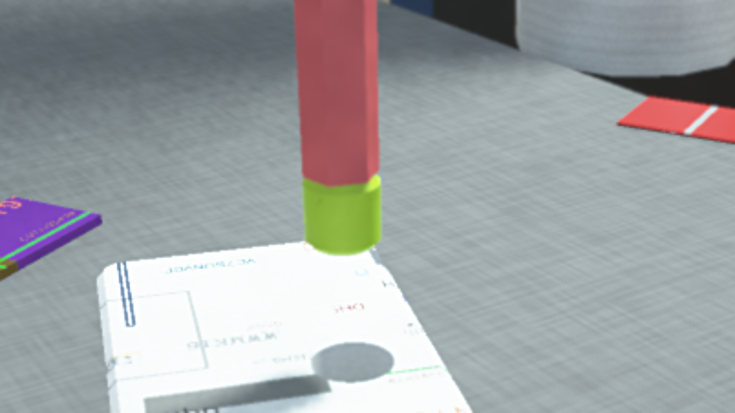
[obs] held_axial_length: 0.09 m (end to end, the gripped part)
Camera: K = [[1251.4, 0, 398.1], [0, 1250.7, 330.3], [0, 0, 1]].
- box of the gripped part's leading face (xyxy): [313, 232, 373, 256]
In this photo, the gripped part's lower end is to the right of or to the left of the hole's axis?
left
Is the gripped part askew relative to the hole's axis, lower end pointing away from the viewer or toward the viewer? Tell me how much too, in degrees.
toward, 0.1°
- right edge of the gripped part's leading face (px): (373, 243)
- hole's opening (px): (352, 361)
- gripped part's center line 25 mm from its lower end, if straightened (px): (336, 35)
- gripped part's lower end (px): (343, 244)
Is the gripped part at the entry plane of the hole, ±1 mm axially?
no
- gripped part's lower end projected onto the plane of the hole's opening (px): (347, 363)
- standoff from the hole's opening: 16.2 mm
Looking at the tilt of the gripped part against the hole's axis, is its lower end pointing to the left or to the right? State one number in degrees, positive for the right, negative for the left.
-0.1
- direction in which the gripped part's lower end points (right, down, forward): [0.01, 0.88, 0.47]
